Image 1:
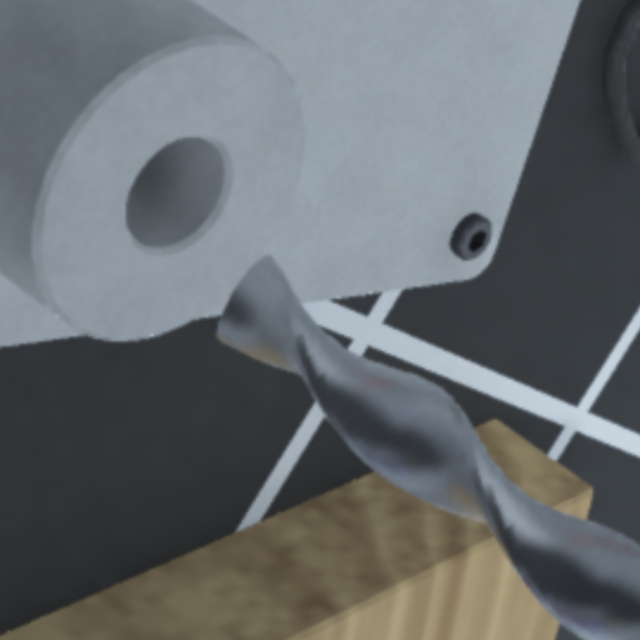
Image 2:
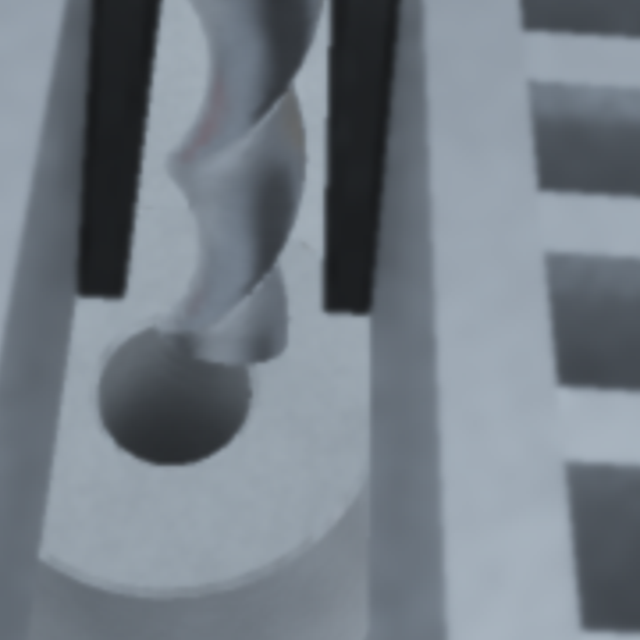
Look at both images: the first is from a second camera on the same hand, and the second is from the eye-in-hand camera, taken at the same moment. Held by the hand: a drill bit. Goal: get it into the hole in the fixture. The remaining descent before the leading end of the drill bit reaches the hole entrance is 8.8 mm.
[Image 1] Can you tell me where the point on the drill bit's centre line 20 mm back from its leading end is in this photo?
(461, 472)

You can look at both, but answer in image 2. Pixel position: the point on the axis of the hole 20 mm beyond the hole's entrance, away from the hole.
(160, 211)

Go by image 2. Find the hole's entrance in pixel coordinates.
(174, 390)

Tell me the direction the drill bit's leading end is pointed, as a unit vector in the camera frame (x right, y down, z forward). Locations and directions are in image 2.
[-0.08, 0.61, 0.78]

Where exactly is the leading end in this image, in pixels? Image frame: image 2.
(221, 335)

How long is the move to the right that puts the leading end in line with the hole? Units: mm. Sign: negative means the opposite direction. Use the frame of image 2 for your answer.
-2.6

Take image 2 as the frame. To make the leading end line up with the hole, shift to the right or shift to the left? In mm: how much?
2.6 mm left

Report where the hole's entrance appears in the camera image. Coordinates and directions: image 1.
(179, 196)

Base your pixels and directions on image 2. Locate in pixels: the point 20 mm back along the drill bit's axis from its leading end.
(235, 140)

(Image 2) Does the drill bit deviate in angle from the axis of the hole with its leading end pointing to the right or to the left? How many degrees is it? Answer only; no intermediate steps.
3.2° left

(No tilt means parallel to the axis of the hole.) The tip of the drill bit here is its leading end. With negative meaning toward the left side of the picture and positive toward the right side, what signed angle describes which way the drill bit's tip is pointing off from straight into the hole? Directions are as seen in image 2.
-3.2°

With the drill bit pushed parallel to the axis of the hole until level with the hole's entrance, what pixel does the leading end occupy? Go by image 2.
(225, 409)

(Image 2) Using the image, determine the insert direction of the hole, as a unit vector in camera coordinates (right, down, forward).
[-0.03, 0.61, 0.79]

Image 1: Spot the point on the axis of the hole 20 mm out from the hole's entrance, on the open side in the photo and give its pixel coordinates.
(394, 347)

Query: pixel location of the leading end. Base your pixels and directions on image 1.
(245, 298)

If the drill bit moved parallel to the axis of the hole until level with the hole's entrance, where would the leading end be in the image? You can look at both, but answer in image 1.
(154, 232)

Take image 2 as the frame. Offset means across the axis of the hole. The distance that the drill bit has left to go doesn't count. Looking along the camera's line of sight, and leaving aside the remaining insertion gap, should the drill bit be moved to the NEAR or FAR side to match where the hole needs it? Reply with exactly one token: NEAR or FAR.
FAR

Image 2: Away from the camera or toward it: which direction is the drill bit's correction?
Away from the camera.
